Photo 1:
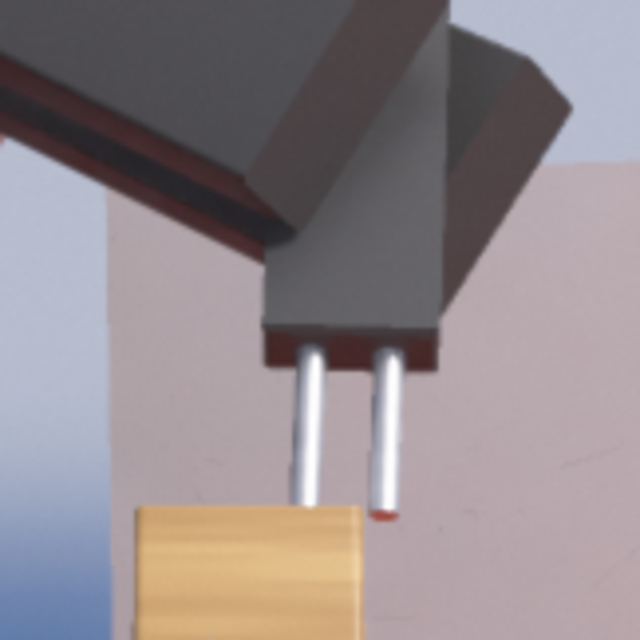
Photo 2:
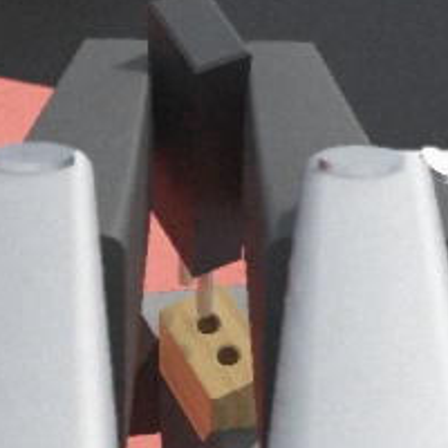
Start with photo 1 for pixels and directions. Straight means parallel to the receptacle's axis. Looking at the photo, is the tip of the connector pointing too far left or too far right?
It's pointing too far left.

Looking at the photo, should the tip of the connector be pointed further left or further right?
It should be pointed further right.

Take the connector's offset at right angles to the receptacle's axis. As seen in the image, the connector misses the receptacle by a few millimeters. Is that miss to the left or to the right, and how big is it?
To the right, 4 mm

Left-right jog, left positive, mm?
4 mm

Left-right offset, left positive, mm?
-4 mm

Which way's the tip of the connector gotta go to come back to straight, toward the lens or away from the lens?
Toward

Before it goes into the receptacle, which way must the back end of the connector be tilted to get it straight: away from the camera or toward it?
The back end must be tilted 2° away from the camera.

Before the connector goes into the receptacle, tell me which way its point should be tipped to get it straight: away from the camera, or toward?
Toward
